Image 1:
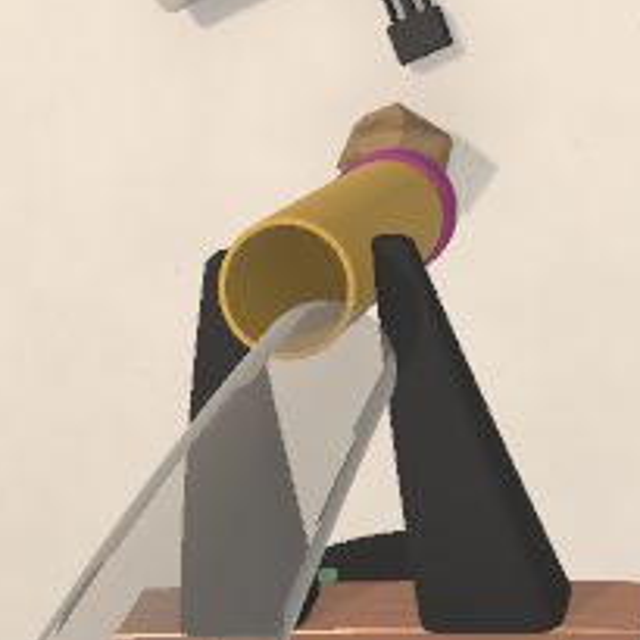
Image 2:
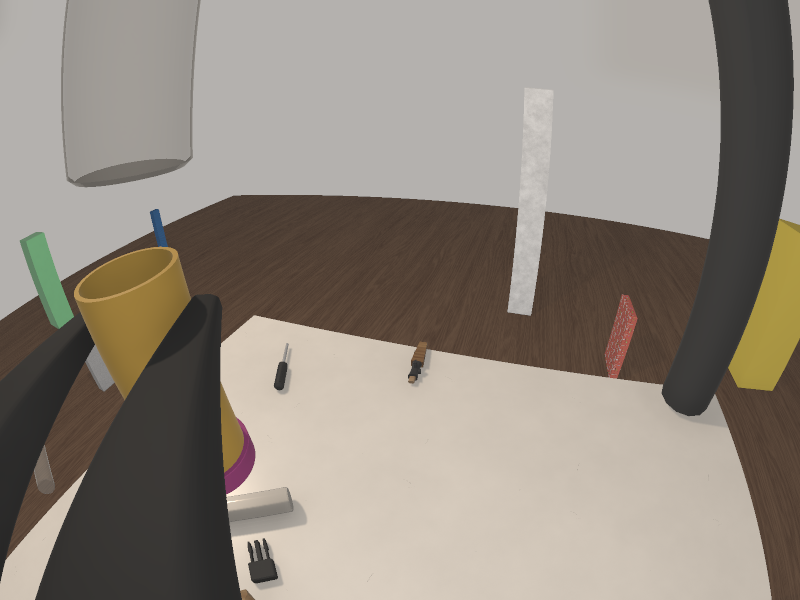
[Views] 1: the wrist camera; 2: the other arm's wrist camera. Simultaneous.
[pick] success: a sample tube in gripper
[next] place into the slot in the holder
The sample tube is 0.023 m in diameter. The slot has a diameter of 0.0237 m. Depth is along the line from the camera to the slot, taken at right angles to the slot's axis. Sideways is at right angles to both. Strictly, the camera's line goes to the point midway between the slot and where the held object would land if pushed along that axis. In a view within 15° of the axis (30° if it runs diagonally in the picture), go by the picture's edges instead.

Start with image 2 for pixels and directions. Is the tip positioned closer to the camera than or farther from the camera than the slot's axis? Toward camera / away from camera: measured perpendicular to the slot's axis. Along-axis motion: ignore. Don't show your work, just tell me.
Closer
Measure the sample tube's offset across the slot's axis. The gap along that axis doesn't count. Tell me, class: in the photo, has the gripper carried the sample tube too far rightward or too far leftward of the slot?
It has carried it too far rightward.
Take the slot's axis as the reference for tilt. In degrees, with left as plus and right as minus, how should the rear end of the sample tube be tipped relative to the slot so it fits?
+6.4°
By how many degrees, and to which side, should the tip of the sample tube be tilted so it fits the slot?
6.4° to the right
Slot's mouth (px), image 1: (285, 289)
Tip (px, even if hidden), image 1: (326, 369)
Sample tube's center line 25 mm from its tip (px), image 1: (290, 426)
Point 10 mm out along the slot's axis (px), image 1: (263, 306)
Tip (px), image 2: (129, 170)
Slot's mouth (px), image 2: (124, 271)
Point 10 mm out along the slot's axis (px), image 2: (111, 228)
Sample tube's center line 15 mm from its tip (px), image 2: (127, 82)
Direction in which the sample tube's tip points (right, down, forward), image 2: [-0.12, 0.86, 0.49]
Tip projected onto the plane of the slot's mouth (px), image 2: (159, 284)
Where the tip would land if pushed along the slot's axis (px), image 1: (368, 327)
